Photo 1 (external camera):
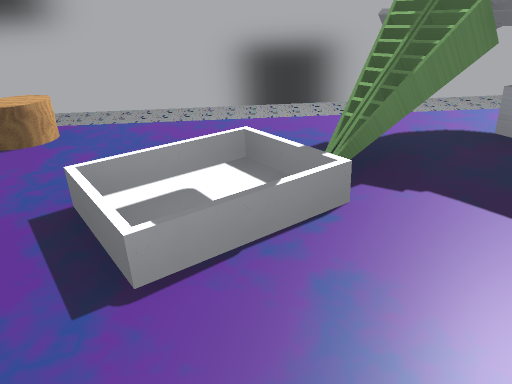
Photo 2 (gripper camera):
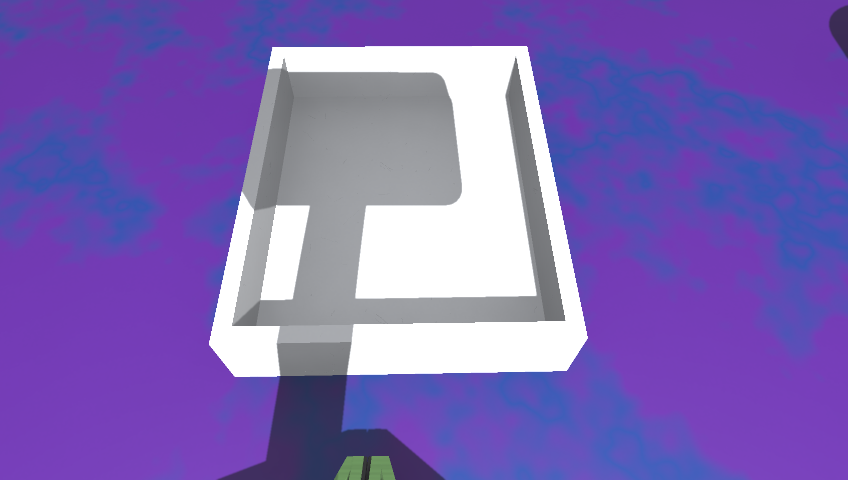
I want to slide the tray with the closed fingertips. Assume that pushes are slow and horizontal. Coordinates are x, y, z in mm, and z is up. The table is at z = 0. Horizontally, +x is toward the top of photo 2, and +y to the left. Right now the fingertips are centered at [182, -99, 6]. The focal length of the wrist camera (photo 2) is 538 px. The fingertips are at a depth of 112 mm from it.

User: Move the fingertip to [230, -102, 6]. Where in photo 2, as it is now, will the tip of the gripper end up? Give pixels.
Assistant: [387, 273]

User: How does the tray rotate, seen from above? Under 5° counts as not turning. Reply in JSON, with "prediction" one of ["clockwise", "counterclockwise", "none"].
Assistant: {"prediction": "none"}

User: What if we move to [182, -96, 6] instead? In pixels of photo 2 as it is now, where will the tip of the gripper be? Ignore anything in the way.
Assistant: [349, 471]
